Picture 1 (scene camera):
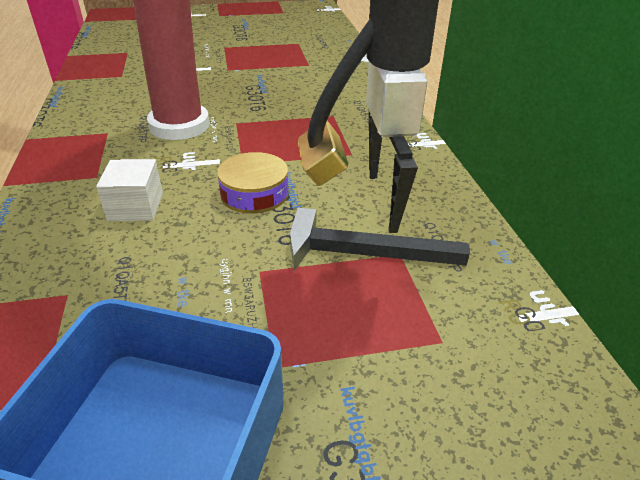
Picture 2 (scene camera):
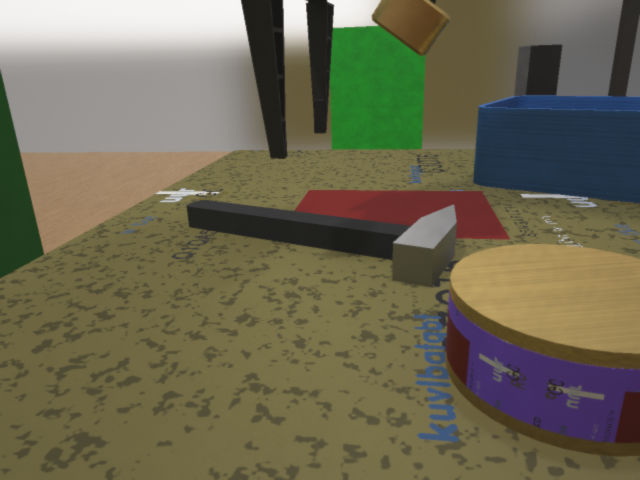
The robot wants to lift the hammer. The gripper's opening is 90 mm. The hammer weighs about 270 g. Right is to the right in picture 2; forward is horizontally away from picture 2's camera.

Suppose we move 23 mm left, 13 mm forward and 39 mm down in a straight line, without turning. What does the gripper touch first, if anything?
Nothing
